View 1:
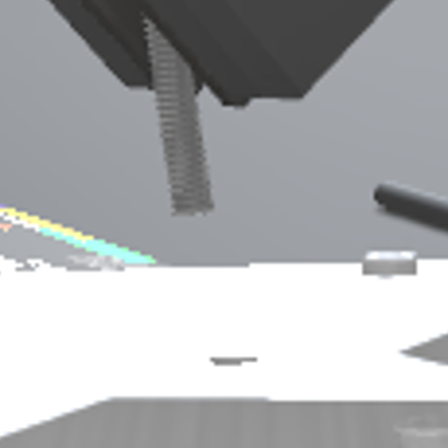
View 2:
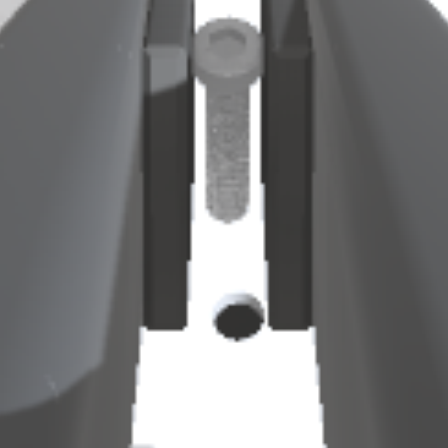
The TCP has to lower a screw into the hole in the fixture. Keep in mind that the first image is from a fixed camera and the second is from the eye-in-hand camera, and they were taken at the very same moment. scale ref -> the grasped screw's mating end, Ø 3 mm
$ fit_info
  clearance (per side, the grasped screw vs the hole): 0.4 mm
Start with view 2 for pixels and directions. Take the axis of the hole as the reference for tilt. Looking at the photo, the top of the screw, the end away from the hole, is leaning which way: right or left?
right

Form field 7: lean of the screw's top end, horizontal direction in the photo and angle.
Right, 2°

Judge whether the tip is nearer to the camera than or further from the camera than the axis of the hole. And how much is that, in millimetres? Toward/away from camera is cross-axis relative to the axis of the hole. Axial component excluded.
Further, 3 mm

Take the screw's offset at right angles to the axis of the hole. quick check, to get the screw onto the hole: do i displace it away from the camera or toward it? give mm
toward the camera, 3 mm

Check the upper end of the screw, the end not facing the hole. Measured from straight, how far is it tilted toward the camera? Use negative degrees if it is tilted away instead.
-6°
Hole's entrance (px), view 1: (232, 360)
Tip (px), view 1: (193, 212)
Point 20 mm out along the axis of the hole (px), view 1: (218, 72)
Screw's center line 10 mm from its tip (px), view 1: (171, 66)
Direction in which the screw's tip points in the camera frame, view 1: [0.11, 0.95, 0.31]
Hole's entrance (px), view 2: (238, 315)
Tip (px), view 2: (227, 205)
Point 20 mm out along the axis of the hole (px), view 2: (229, 175)
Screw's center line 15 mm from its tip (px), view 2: (227, 69)
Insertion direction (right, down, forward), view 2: [0.03, 0.67, 0.74]
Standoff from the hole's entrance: 11 mm
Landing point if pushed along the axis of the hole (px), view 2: (232, 278)
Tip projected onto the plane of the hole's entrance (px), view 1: (201, 366)

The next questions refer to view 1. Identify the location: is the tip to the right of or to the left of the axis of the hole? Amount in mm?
Left, 2 mm

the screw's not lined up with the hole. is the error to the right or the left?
to the left
